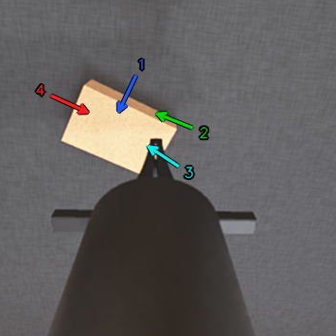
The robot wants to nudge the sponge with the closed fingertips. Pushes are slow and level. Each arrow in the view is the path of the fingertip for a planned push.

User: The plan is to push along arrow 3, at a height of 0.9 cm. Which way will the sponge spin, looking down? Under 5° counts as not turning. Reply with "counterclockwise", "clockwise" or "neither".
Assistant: neither

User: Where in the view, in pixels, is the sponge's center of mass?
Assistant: (120, 129)

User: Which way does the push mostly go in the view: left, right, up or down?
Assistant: left

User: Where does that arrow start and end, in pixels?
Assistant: From (177, 165) to (148, 146)
